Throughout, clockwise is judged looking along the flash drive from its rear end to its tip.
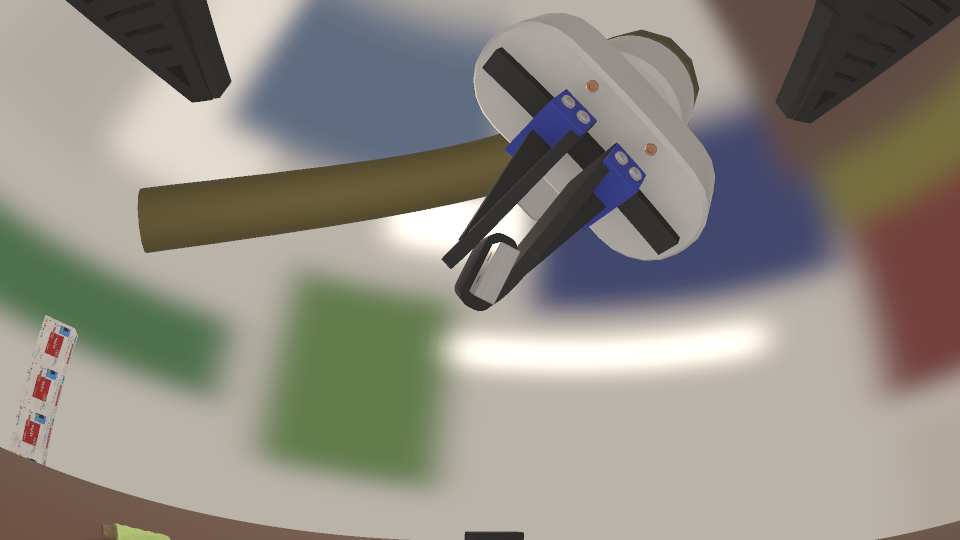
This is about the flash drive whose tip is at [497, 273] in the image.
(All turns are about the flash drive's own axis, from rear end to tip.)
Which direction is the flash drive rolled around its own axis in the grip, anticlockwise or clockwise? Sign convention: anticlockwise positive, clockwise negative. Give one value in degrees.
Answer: -19
